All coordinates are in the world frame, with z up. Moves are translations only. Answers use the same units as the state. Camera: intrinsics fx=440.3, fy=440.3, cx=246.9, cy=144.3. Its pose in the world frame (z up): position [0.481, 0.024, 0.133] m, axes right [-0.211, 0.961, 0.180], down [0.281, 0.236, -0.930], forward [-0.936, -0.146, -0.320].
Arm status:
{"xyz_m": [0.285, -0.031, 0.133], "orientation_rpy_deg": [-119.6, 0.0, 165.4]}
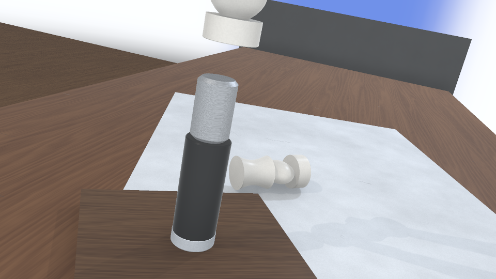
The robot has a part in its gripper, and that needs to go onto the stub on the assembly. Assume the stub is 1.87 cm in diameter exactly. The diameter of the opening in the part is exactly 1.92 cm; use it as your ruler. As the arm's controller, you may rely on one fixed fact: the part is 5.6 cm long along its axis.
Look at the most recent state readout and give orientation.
[-119.6, 0.0, 165.4]

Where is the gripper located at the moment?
[0.285, -0.031, 0.133]
